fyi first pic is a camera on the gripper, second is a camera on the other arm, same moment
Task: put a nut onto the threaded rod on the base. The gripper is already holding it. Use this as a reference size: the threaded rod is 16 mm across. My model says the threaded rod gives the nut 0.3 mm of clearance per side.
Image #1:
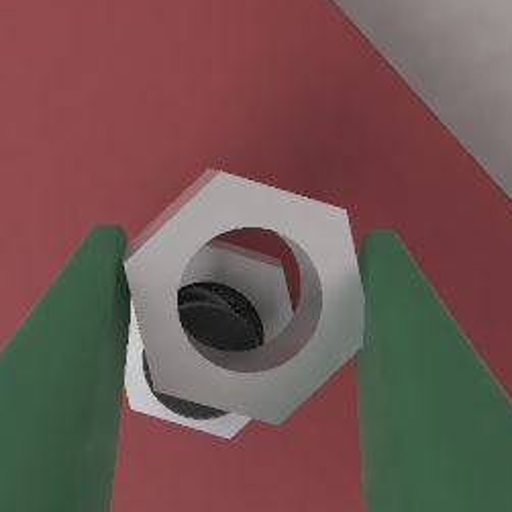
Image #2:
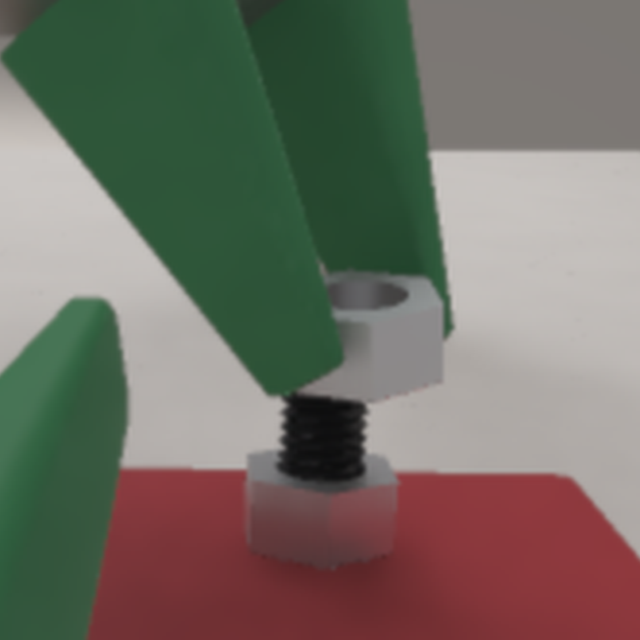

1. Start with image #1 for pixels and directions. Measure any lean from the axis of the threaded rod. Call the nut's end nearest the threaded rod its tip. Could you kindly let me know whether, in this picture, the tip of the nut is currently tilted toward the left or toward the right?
The tip is tilted toward the left.

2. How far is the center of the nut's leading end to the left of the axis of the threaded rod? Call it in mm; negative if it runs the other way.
-4

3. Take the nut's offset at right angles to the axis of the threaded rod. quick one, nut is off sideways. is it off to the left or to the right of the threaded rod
to the right

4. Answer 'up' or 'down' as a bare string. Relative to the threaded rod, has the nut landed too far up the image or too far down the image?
up
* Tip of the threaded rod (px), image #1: (201, 361)
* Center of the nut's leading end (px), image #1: (235, 285)
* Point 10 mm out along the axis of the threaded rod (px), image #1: (198, 377)
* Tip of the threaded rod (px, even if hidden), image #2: (326, 375)
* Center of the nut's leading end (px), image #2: (361, 372)
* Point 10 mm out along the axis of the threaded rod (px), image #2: (329, 320)
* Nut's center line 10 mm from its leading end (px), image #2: (360, 315)
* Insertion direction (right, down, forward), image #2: [-0.07, 0.96, 0.27]
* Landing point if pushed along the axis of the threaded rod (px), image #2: (359, 391)
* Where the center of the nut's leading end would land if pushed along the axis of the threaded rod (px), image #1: (235, 282)

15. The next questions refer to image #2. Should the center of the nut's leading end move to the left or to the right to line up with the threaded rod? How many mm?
6 mm left

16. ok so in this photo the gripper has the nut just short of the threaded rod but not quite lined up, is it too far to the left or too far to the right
too far to the right
